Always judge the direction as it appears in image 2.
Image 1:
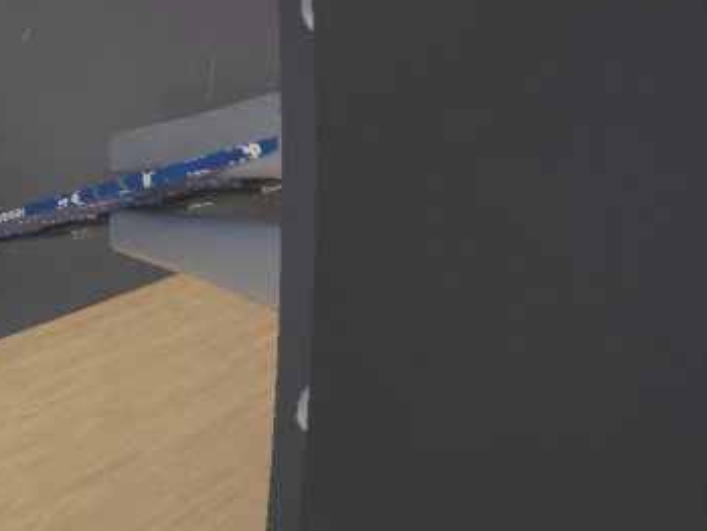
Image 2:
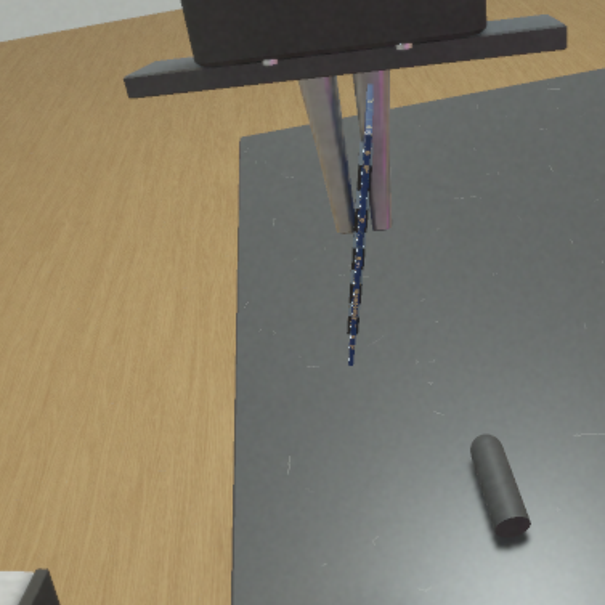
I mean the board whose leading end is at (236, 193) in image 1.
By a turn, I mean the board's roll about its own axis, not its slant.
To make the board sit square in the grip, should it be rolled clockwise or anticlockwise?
Anticlockwise
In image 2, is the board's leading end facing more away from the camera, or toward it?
Toward
